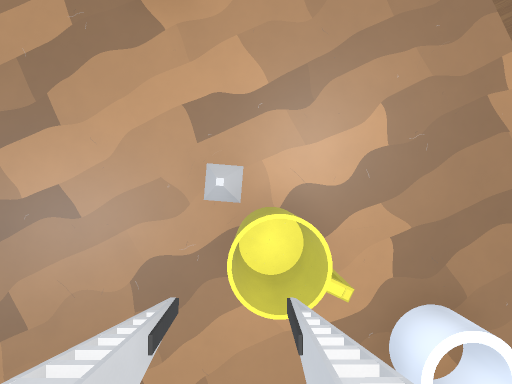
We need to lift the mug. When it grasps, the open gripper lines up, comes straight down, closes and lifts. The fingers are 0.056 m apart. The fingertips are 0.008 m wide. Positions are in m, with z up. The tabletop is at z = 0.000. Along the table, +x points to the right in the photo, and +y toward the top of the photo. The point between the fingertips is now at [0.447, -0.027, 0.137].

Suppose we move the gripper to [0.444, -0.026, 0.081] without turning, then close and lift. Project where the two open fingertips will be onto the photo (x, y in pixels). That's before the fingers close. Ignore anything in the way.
[199, 265] and [271, 266]

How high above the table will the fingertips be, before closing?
0.081 m

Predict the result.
It's held firmly, and lifts cleanly.

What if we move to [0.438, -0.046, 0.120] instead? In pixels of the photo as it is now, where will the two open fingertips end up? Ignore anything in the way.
[172, 321] and [265, 321]

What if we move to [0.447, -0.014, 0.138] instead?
[178, 280] and [287, 280]

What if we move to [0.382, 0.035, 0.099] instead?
[103, 187] and [184, 188]

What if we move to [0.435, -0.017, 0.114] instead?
[171, 270] and [261, 270]
